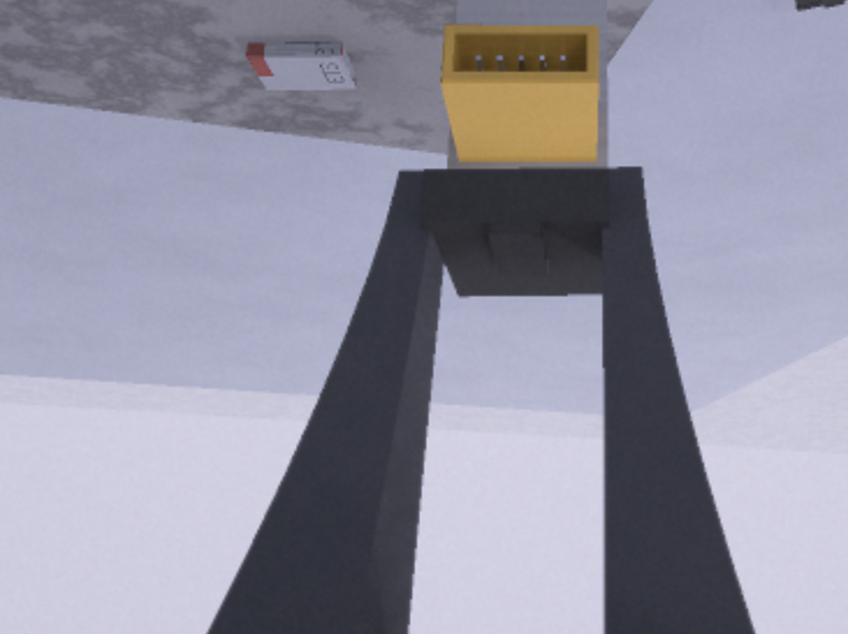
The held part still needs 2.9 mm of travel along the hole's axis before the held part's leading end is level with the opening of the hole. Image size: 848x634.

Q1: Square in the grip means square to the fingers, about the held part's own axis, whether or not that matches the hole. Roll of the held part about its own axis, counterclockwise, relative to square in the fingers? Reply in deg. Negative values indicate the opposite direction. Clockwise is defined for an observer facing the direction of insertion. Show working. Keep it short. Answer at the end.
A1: Across its leading end, its midline runs from (459, 276) to (604, 274)
Square in the fingers, that would run from (459, 276) to (604, 274)
So it's rolled about 0°
So: 0
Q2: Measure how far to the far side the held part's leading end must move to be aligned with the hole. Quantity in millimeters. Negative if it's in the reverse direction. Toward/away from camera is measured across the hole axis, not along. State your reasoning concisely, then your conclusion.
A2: Leading end at (532, 275), hole at (520, 52)
Gap along the axis ≈ 2.9 mm
Pushed straight in, it lands at (532, 282)
Its miss has a component of 229.7 px to the near side
Scale that way ≈ 6.8 px/mm
Offset = 229.7 / 6.8 = 33.8 mm
So: +33.8
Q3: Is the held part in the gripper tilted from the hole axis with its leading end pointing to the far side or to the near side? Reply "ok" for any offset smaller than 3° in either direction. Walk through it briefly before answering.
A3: If it were straight, the held part would be seen about 19° from end-on
It's seen about 19° from end-on
Its rear end leans 19 - 19 = 0°
So: ok
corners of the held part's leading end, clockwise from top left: (460, 255), (604, 253), (604, 295), (458, 297)
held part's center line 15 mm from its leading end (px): (523, 232)
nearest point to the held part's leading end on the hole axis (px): (519, 41)
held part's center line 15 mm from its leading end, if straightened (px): (526, 232)
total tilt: 2°
